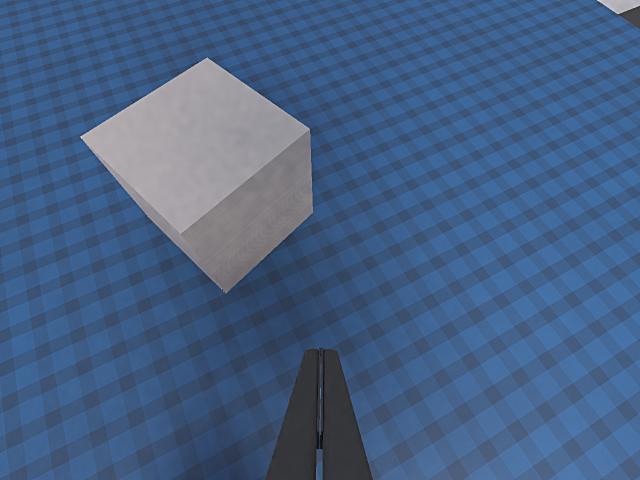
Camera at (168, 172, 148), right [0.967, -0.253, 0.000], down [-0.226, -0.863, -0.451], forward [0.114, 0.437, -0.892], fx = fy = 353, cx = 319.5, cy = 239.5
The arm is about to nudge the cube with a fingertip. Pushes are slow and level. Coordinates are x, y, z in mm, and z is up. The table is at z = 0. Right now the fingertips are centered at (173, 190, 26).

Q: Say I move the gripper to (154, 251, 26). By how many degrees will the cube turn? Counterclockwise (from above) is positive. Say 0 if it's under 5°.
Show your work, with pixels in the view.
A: The push goes from (321, 355) to (236, 216).
In the view, it goes mostly up.
The center of mass is at (216, 181).
The push's line passes through the center of mass.
Pushing up, through the center of mass, slides it with almost no turn.
Answer: 0

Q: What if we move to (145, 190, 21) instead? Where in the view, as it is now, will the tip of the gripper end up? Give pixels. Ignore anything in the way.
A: (240, 379)
